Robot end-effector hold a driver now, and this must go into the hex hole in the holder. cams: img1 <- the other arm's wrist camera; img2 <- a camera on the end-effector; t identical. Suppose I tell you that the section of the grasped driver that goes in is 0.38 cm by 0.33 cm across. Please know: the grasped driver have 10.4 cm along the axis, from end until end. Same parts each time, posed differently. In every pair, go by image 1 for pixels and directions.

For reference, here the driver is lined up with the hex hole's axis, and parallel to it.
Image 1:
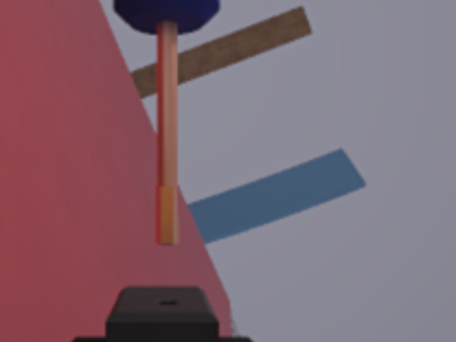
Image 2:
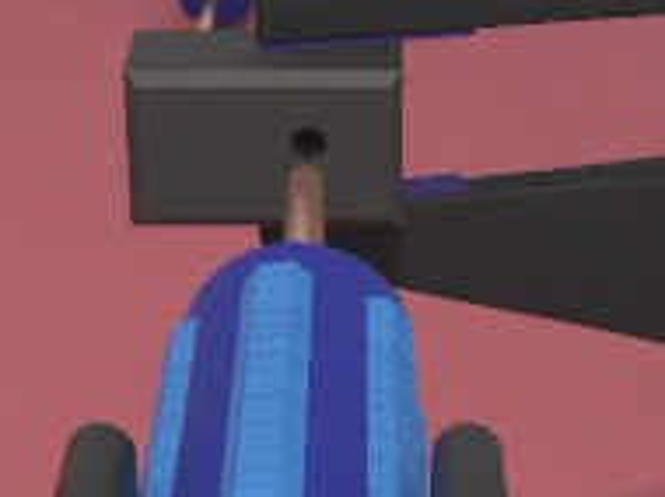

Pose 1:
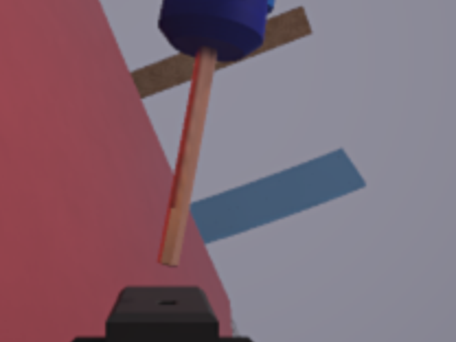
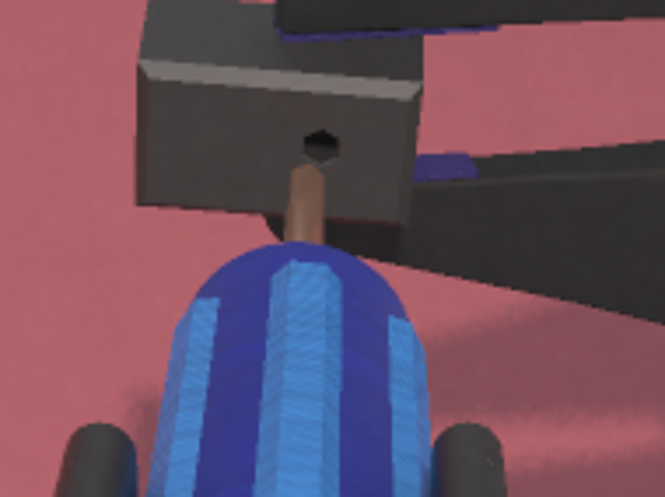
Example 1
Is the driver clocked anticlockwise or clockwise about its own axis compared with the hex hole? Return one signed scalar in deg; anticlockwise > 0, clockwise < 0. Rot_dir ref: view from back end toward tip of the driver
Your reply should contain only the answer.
-9

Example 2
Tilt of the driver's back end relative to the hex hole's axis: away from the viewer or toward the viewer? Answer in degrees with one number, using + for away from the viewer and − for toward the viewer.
0
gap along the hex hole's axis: 6.6 mm

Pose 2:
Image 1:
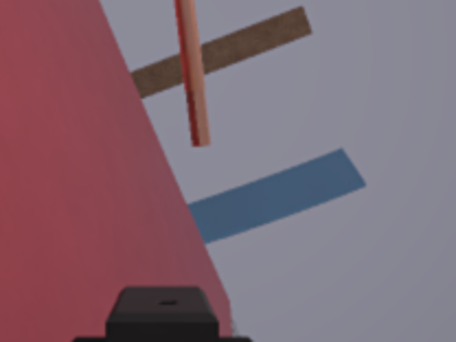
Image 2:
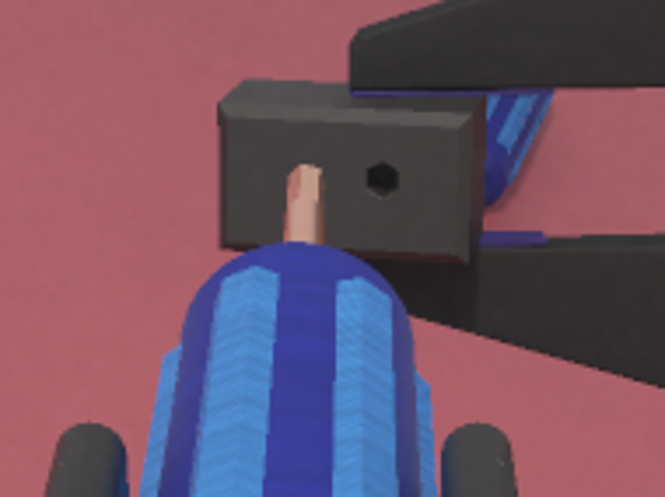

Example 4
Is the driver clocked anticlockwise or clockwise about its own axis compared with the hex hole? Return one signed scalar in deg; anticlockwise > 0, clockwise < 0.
16

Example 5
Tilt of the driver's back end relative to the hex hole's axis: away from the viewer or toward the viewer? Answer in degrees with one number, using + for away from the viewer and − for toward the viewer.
-10
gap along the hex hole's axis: 27.8 mm

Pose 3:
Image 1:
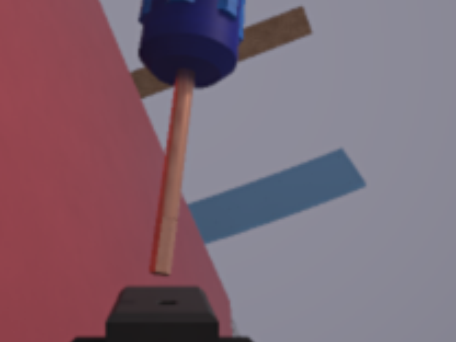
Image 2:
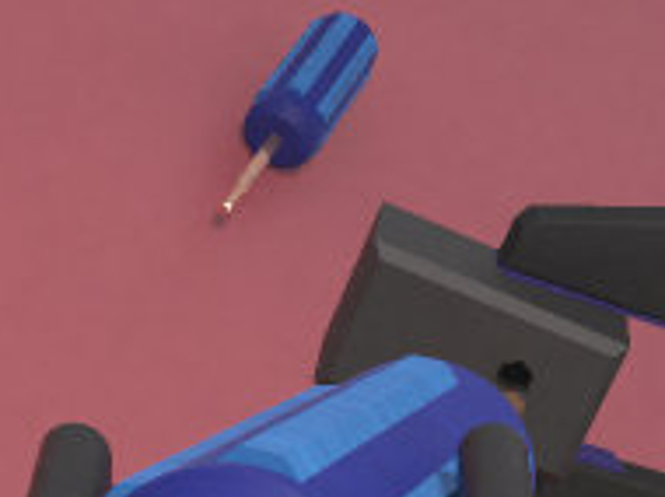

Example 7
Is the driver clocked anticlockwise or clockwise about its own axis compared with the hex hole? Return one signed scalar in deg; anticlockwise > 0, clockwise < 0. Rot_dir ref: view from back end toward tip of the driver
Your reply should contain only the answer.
6

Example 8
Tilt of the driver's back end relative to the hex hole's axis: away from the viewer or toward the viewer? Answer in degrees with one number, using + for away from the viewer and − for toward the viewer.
14
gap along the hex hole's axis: 5.0 mm

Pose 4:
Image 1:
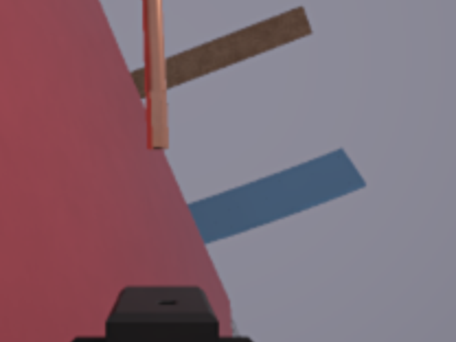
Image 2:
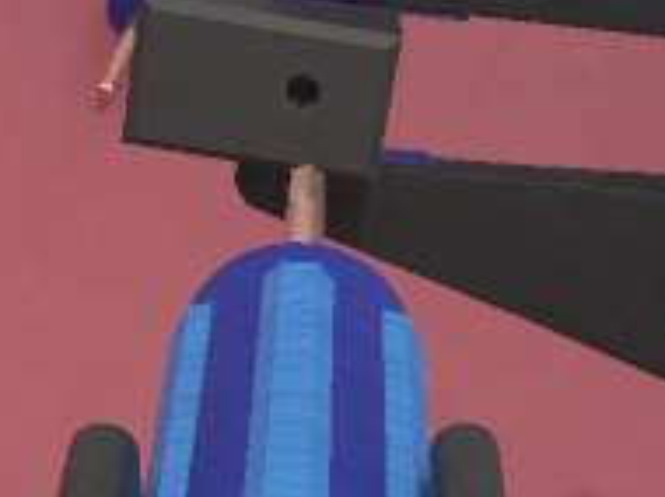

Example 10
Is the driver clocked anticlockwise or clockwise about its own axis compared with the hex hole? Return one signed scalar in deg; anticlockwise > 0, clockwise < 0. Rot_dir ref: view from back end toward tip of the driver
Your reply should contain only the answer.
0

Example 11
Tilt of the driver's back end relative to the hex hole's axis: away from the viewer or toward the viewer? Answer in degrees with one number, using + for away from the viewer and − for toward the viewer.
0
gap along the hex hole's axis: 26.7 mm
